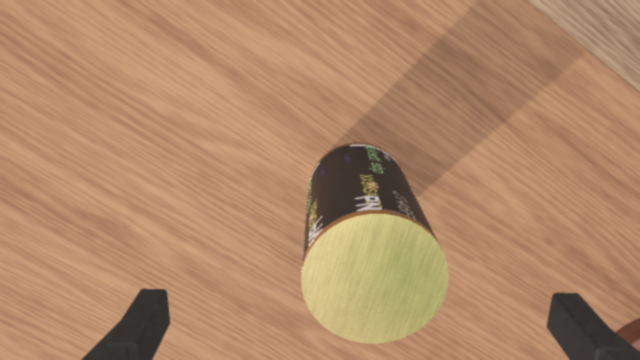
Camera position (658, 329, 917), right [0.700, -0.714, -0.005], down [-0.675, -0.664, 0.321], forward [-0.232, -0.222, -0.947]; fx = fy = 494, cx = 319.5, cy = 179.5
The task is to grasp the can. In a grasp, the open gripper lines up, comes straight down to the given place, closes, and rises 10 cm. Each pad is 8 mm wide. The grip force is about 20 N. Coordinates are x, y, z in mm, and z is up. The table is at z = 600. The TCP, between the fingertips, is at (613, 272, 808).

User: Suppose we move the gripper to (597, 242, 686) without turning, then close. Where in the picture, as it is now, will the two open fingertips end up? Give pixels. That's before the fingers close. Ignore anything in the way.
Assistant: (265, 227) and (455, 228)

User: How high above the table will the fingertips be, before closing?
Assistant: 86 mm

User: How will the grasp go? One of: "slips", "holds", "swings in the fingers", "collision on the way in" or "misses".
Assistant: holds

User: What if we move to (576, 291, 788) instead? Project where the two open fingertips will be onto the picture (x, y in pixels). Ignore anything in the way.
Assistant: (61, 306) and (382, 309)

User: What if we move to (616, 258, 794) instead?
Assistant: (228, 303) and (566, 306)

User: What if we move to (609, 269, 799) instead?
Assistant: (179, 303) and (530, 306)
